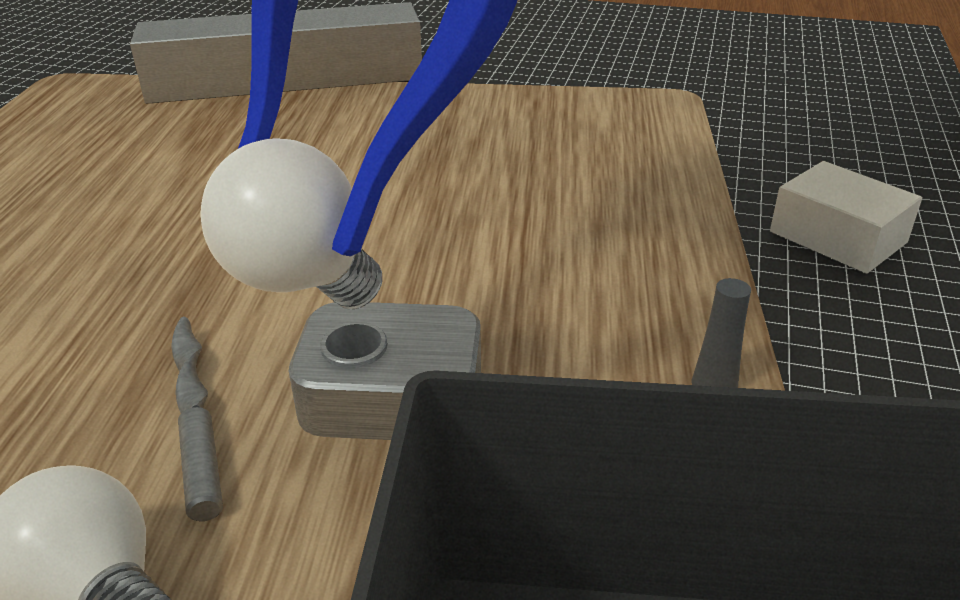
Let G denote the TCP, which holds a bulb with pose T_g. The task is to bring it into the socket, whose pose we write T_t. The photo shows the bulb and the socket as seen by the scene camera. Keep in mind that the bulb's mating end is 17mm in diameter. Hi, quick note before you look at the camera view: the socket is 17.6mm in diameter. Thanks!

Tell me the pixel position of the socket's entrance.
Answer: [353, 341]
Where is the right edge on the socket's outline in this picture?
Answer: [381, 337]
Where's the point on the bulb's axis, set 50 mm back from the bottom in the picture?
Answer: [255, 193]
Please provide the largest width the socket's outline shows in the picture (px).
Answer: 56 px
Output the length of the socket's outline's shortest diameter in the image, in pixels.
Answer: 34 px
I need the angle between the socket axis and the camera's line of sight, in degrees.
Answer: 52 degrees
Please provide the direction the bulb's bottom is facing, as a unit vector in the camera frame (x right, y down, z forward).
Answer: [0.39, 0.43, 0.82]
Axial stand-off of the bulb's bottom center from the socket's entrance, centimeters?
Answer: 2.75 cm
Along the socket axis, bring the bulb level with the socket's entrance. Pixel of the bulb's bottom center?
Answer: [366, 357]
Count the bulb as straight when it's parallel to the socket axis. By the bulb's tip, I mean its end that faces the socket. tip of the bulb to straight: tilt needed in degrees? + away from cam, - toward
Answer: -22°
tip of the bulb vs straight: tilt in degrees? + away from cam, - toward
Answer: +22°
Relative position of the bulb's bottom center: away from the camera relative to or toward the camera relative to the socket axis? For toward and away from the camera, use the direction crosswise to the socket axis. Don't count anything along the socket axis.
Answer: Toward
